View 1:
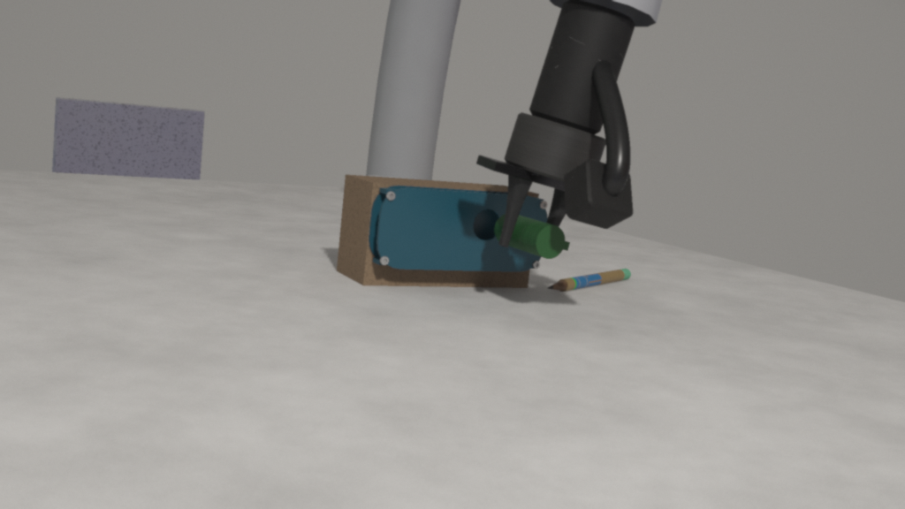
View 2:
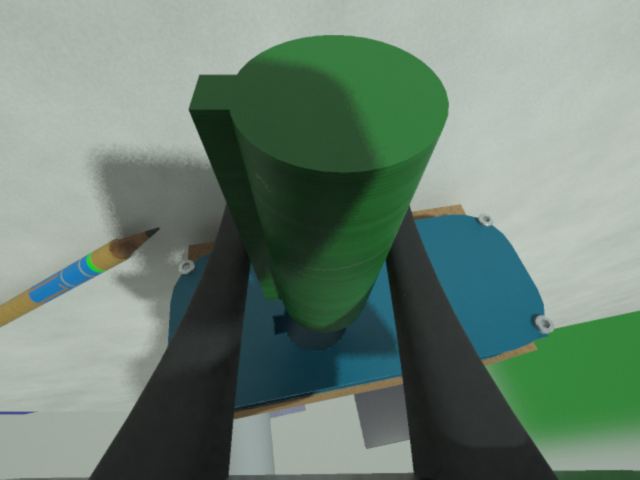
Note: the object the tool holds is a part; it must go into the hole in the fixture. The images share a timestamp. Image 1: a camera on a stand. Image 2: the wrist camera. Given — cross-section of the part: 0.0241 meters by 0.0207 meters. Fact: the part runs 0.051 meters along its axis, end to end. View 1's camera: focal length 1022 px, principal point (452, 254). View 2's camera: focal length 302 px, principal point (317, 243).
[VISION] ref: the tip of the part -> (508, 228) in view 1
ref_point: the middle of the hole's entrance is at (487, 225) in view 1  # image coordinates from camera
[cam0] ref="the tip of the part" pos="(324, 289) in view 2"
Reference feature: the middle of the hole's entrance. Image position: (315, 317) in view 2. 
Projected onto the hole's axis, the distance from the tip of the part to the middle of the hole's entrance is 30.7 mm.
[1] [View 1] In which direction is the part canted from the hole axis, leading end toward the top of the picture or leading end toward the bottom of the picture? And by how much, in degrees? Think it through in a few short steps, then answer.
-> Leading end at (508, 228)
50 mm back along its center line: (550, 241)
If it were straight, that would be at (550, 241)
The difference has a component of 0.0 px toward the top of the picture
At about 1.66 px/mm, that's 0.0 / 1.66 = 0.0 mm
Its rear end leans asin(0.0 / 50) = 0° that way
So: 0°
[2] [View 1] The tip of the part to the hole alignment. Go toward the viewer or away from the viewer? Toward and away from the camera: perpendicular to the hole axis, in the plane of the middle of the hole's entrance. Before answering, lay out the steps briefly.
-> View 1: leading end at (508, 228), hole at (487, 225)
View 2: leading end at (324, 289), hole at (315, 317)
Let g be the gap along the axis, d the offset away from view 1's camera, and s the offset downward in view 1
s ≈ -1.8 mm
In view 1 it looks 13.7 mm out along the axis: 0.51 g + 0.86 d = 13.7
In view 2 it looks 2.1 mm across the axis (right is positive): -1.0 d + 0.04 s = 2.1
Solving: g = 30.5 mm, d = -2.2 mm
So: Away
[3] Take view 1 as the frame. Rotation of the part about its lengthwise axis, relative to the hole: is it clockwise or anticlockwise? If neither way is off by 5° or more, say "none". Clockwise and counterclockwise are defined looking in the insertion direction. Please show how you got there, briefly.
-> Across its leading end, its midline runs from (504, 244) to (512, 213)
Matched to the hole, that would run from (506, 244) to (510, 213)
So it's rolled about 10° clockwise
So: Clockwise
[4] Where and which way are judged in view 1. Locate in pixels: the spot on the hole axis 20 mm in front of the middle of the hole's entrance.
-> (502, 229)
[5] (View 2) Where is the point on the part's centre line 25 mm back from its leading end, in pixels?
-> (328, 234)
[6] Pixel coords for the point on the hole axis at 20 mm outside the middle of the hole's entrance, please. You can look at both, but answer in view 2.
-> (315, 296)
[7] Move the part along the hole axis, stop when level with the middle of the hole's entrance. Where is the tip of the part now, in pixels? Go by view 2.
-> (321, 323)
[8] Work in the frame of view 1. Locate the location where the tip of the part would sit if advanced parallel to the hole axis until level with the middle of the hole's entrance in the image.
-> (485, 221)
